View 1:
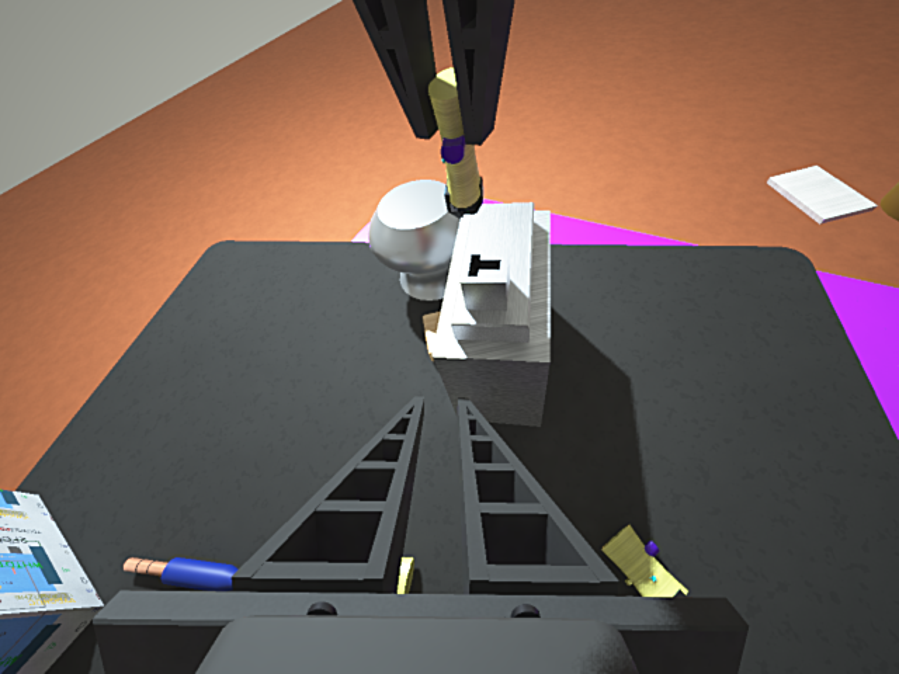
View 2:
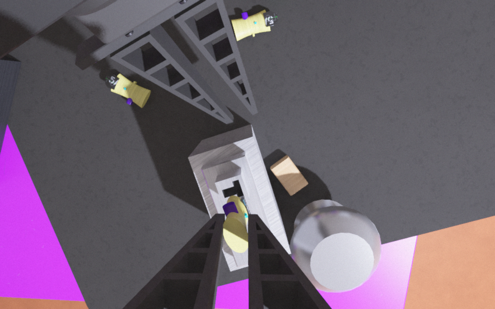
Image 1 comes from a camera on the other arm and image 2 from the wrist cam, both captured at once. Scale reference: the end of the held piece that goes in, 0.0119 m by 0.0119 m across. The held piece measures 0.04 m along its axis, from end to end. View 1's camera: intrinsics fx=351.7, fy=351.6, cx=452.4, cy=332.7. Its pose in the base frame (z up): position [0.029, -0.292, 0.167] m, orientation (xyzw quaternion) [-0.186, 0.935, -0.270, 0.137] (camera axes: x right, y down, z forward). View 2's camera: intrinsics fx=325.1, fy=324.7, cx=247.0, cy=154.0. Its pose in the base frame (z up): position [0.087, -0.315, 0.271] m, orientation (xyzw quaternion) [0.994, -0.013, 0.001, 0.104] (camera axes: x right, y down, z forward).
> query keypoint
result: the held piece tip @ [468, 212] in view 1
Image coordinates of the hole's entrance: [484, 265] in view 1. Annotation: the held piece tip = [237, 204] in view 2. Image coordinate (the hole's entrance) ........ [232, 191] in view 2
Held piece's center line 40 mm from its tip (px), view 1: [449, 84]
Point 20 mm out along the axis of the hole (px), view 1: [480, 225]
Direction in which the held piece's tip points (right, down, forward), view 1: [0.16, 0.56, 0.82]
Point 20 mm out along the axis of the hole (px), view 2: [231, 201]
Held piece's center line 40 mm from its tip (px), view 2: [235, 235]
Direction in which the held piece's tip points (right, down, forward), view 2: [-0.01, -0.21, 0.98]
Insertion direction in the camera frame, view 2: [-0.01, -0.21, 0.98]
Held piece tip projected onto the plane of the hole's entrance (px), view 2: [238, 191]
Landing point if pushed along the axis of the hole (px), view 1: [475, 262]

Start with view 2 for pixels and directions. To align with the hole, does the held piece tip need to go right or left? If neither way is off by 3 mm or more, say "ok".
Left

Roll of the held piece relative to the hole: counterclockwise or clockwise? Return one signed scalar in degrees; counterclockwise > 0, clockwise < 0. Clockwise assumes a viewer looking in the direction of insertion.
3
